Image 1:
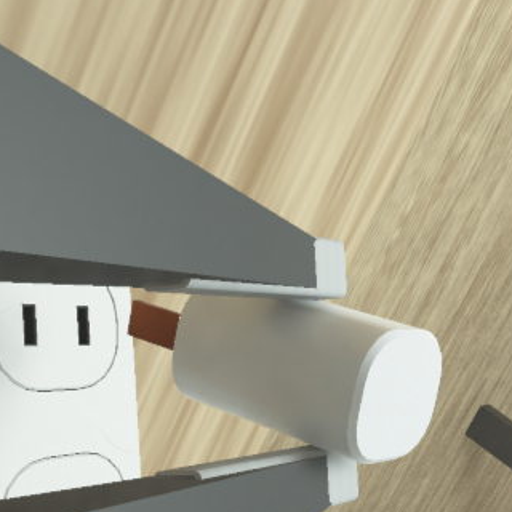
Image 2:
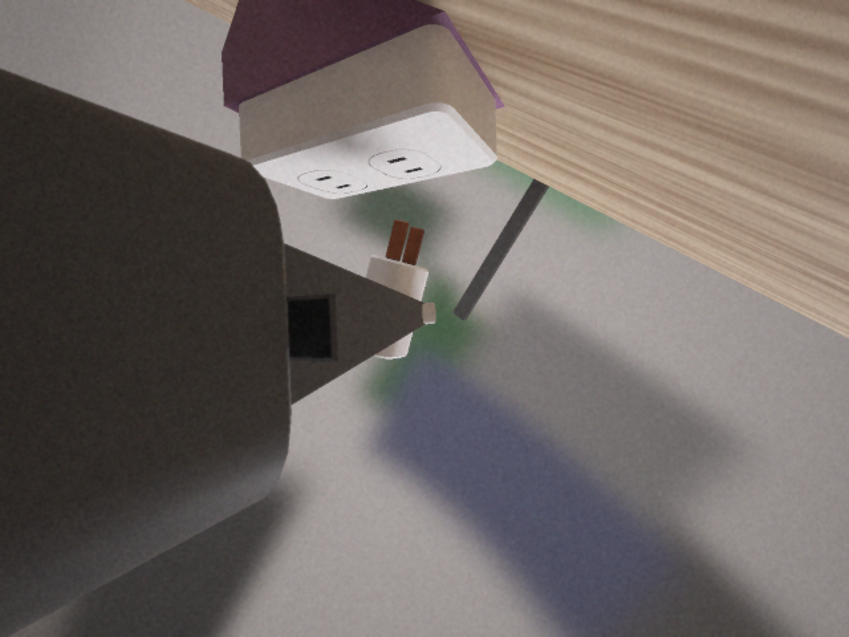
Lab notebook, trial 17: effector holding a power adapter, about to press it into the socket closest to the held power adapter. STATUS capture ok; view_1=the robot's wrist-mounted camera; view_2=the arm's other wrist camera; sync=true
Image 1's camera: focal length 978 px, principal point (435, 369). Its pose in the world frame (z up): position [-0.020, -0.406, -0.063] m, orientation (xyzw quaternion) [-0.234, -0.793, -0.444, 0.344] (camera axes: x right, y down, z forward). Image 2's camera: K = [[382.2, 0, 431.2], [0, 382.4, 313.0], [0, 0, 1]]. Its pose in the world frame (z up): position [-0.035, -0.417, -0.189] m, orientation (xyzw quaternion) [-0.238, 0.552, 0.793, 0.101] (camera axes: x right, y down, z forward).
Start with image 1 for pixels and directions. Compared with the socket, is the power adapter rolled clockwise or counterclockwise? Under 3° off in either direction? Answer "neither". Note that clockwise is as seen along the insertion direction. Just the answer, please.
neither
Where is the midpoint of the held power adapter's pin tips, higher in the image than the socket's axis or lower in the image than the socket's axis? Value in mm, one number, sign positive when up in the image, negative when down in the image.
-0.4
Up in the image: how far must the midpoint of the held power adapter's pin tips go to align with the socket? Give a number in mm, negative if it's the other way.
0.4
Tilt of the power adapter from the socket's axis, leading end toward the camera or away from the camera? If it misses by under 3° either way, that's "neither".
Away
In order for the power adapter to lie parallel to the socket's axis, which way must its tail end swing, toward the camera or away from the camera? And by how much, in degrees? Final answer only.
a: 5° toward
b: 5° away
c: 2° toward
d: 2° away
b
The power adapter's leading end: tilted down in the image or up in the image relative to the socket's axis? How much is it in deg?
17° up
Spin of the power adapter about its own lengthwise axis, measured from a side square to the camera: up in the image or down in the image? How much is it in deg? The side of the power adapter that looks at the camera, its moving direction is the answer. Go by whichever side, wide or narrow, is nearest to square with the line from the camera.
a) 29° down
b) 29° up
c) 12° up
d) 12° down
d
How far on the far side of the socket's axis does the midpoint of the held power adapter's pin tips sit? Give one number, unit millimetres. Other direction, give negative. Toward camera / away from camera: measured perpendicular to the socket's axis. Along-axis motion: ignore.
2.2
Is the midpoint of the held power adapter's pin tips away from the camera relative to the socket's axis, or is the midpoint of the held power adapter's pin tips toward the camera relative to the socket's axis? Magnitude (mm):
2.2 mm away
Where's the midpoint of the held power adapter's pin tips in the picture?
(158, 317)
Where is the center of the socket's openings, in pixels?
(57, 325)
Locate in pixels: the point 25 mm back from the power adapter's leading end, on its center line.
(262, 351)
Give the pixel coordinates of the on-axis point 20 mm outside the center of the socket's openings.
(136, 317)
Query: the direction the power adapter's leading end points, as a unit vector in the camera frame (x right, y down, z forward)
[-0.84, -0.26, 0.48]
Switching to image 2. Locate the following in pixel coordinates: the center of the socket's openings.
(405, 165)
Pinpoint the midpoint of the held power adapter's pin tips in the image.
(410, 224)
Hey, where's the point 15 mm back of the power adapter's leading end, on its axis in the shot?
(401, 260)
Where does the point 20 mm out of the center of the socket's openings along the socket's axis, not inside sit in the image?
(407, 215)
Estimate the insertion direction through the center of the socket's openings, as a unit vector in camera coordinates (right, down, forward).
[-0.04, -1.00, -0.01]
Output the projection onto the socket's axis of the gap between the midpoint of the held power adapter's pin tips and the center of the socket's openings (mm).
23.2
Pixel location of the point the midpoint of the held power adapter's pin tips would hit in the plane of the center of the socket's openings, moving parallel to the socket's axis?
(408, 167)
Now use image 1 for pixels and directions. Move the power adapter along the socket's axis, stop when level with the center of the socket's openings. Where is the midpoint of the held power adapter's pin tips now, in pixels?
(66, 326)
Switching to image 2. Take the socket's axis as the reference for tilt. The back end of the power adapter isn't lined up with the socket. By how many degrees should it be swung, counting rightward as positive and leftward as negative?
+17°
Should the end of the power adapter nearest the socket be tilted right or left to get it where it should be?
left
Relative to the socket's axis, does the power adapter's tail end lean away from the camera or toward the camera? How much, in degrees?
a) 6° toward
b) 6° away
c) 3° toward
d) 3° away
b
